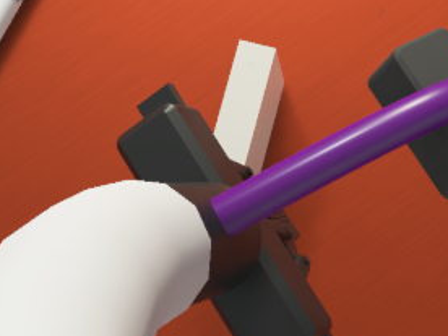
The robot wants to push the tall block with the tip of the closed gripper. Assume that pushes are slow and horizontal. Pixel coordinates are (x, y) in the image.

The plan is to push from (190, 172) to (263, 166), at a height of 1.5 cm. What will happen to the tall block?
It slides, and turns counterclockwise by about 40° (seen from above).

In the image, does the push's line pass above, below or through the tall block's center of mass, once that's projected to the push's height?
Below it

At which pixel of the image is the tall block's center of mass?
(249, 116)

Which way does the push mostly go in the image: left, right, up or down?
right
